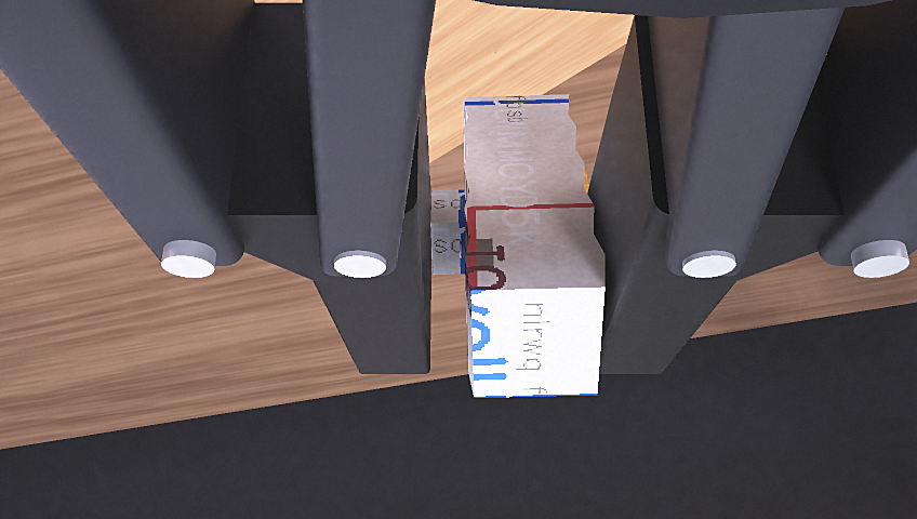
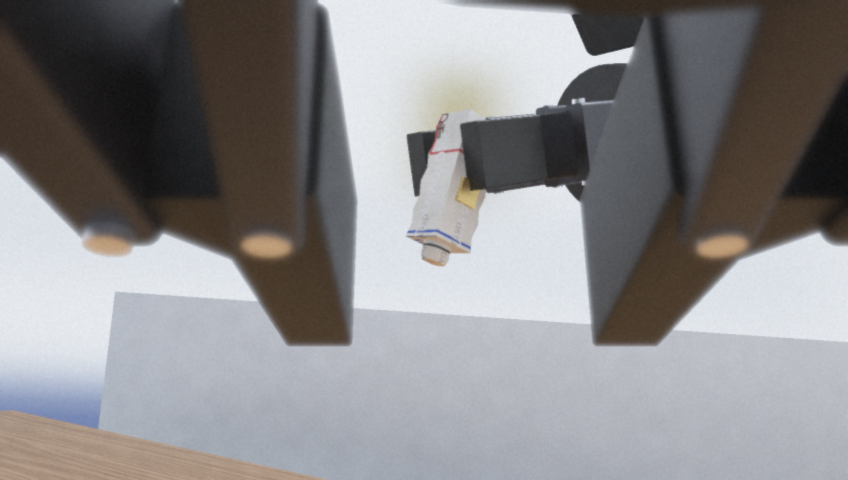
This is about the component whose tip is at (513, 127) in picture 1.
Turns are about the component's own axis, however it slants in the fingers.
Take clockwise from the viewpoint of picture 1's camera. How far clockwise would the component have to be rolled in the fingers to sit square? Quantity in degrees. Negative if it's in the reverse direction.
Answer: 2
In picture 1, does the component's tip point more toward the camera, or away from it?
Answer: away
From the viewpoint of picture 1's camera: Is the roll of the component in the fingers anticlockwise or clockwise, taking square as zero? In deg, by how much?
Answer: anticlockwise, 2°
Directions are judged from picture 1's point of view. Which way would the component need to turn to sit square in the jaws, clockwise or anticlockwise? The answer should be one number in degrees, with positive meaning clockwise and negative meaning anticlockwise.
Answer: 2
